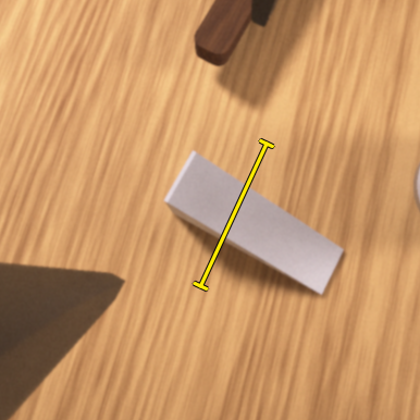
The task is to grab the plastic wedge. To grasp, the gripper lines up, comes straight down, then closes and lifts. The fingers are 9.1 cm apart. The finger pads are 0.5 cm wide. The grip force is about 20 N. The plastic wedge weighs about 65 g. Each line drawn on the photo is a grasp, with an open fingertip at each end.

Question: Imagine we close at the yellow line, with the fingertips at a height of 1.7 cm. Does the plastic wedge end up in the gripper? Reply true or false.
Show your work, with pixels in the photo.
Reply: Open fingertips: (200, 286) and (266, 143)
Way in: clear.
The fingers overlap it by 1.6 cm from their tips.
Width at the pads: 2.9 cm
Once gripped, the pads press on it head-on.
Weight: about 65 g
Center of mass: (236, 216), 0.2 cm horizontally from the middle of where it's gripped
The pads can hold that.
Answer: true
